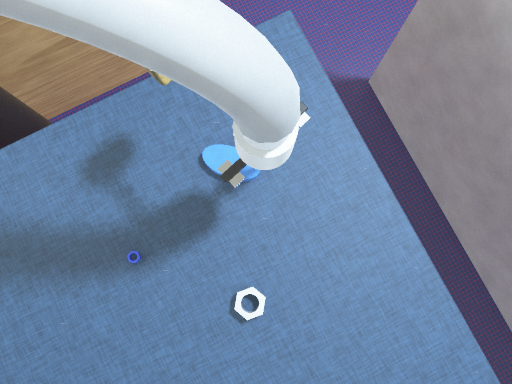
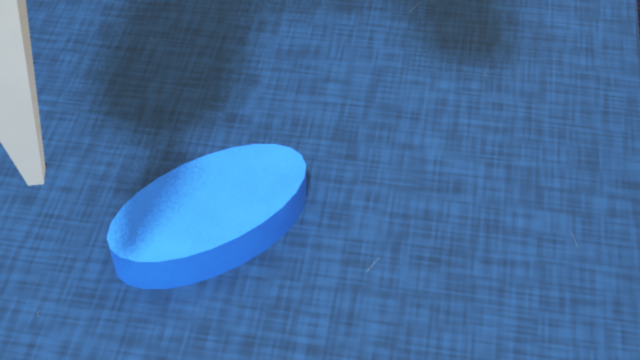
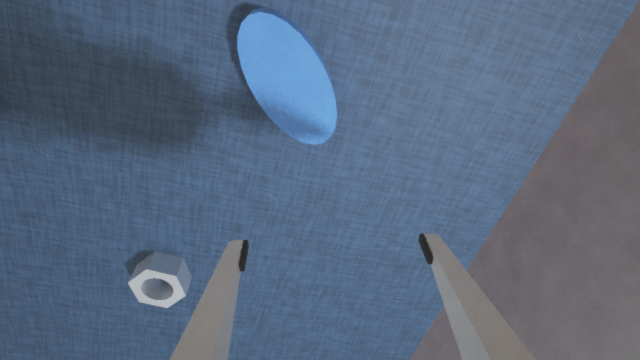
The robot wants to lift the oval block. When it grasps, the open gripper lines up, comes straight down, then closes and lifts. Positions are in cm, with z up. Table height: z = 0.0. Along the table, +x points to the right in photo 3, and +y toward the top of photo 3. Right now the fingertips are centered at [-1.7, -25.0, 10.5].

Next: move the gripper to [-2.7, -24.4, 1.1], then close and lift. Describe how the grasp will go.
A finger catches its edge, and pushes it aside.

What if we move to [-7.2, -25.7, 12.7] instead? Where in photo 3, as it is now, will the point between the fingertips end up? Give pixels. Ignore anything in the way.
[199, 293]

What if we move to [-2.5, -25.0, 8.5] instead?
[314, 212]

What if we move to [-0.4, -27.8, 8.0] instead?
[353, 248]

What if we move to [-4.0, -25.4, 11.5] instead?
[281, 263]

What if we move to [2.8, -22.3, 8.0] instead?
[427, 155]

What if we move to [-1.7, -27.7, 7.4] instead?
[329, 239]

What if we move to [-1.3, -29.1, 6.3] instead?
[333, 245]

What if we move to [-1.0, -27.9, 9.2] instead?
[343, 266]
